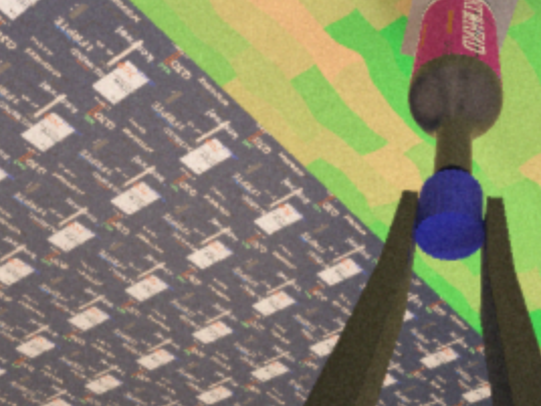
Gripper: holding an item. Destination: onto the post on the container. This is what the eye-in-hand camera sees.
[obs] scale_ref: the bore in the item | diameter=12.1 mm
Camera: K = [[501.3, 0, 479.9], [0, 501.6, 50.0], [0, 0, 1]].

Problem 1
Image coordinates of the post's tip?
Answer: (452, 179)

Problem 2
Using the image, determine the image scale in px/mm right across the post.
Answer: 3.6

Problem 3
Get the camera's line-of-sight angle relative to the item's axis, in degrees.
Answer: 44°

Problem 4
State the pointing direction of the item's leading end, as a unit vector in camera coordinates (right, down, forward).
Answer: [-0.02, -0.48, 0.88]

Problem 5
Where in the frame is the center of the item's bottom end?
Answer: (451, 193)

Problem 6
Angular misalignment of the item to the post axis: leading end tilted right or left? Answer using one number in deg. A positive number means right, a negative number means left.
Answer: 0

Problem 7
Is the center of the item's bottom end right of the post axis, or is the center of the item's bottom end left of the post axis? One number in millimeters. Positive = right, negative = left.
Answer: -0.1

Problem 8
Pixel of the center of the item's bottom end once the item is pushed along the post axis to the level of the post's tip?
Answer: (452, 179)

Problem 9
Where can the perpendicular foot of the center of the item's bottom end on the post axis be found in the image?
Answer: (451, 193)

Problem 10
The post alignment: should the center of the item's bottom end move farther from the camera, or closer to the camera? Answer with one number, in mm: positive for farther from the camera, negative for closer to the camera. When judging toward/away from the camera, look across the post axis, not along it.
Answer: -0.1

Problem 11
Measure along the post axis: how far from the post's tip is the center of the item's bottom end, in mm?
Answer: 5.4 mm
